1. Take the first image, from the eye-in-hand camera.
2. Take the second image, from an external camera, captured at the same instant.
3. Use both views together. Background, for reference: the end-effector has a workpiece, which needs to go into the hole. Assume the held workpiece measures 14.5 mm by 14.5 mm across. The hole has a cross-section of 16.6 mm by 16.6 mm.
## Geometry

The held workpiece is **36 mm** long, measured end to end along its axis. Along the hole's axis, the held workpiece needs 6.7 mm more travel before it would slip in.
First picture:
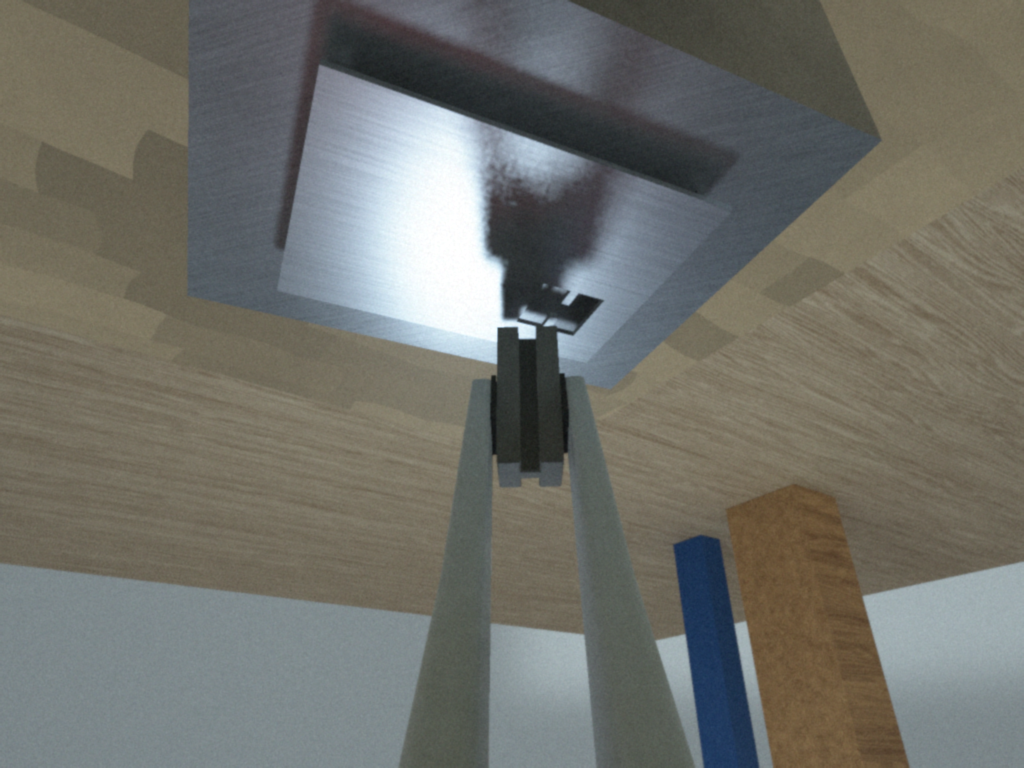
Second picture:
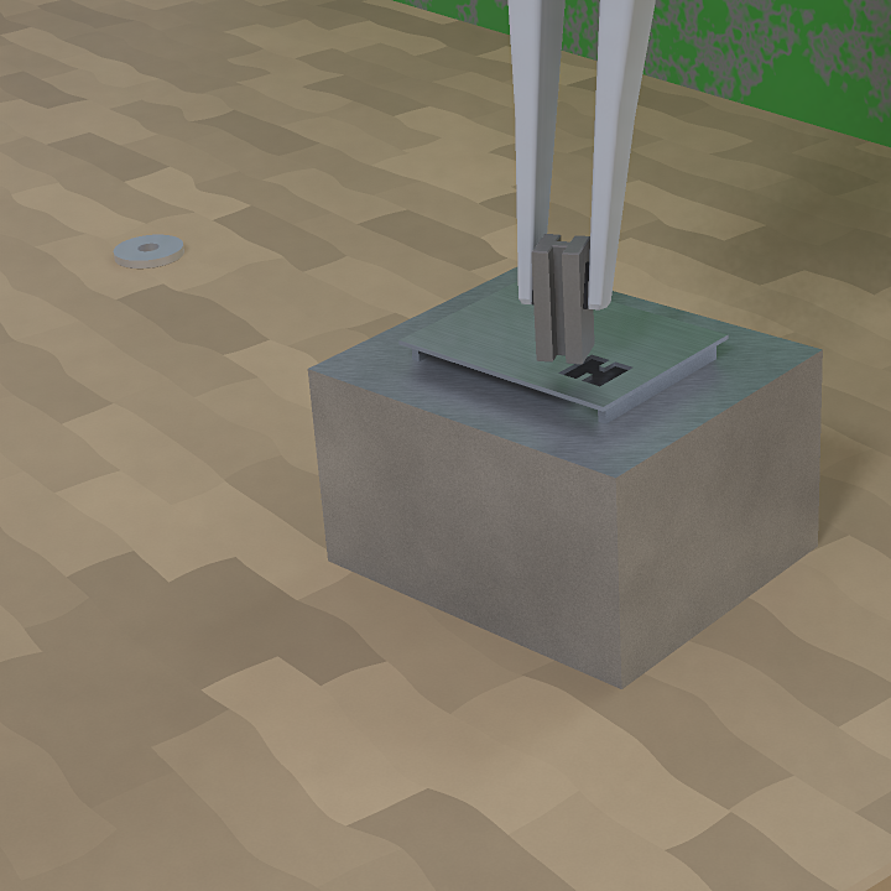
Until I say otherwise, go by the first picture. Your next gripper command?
Turn the workpiece 25° clockwise, as seen from its tail end. Shift the workpiece 8.5 mm to the right and 3.3 mm nearer to the camera. Then push it straight in.
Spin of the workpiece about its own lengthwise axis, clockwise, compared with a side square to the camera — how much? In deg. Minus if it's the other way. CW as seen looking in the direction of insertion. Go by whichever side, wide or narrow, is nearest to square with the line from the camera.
0
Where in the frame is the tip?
[527, 342]
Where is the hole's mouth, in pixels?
[559, 311]
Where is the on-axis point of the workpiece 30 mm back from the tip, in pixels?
[529, 450]
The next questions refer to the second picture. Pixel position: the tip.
[565, 353]
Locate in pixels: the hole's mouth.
[595, 370]
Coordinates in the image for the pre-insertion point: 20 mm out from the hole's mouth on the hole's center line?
[593, 310]
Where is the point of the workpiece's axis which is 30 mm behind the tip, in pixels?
[562, 262]
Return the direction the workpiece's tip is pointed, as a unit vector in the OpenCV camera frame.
[0.06, 0.89, 0.46]
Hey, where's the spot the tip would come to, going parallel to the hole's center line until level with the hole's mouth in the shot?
[566, 373]
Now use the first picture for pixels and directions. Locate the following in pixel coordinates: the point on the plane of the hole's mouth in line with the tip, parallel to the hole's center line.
[526, 320]
